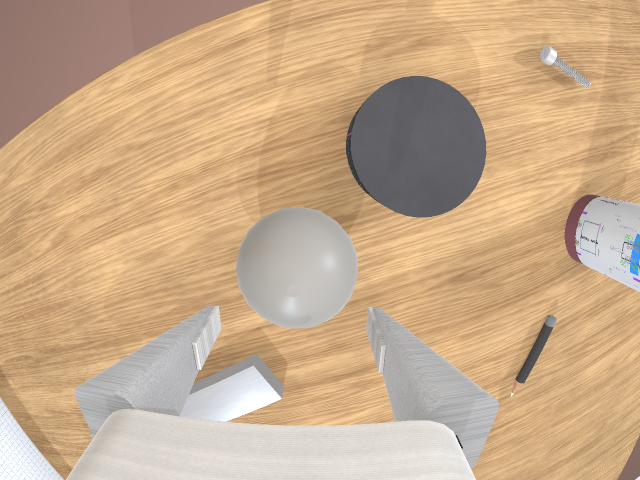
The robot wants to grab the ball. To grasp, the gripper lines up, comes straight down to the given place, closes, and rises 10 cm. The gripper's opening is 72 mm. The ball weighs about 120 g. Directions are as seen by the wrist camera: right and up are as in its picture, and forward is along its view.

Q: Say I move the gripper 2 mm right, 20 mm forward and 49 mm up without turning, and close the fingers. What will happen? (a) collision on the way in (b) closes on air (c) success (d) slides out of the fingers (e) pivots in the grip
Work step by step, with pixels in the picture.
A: Open fingertips: (233, 221) and (366, 220)
Their height above the table: 49 mm
Way in: clear.
The fingers overlap it by 13 mm from their tips.
They meet a corner or a slope.
That's too steep for friction to hold.
Answer: d
